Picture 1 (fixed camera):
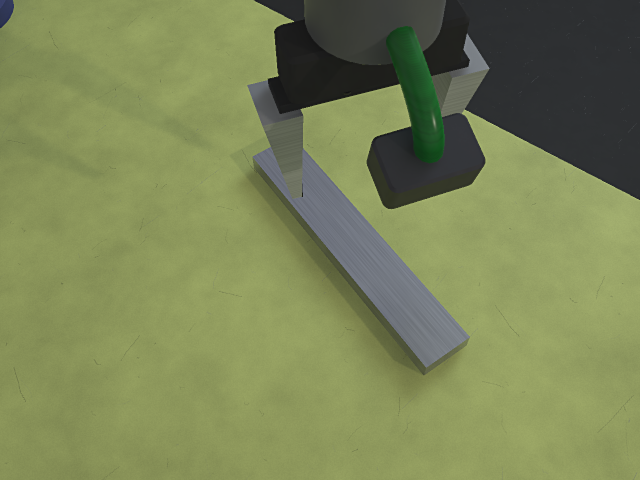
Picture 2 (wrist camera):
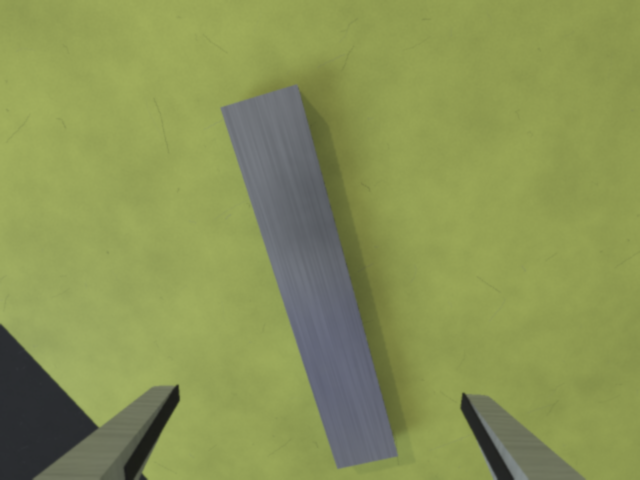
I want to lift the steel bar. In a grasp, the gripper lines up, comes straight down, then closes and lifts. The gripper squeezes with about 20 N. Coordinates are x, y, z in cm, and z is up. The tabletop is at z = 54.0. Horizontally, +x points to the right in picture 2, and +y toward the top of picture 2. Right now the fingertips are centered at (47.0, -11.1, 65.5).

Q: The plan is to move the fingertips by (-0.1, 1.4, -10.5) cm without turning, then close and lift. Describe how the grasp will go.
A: It swings in the fingers, since they grip too far from its center of mass.

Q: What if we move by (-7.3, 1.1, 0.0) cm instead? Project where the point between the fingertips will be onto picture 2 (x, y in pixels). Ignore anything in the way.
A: (68, 359)

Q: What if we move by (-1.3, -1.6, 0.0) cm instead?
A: (277, 442)

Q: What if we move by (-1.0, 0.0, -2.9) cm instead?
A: (294, 344)

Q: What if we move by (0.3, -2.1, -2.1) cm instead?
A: (329, 407)

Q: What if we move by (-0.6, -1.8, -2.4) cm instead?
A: (305, 393)

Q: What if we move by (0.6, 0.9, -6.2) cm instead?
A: (334, 289)

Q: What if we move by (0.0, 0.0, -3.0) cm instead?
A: (321, 342)

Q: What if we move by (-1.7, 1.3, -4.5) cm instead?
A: (279, 295)
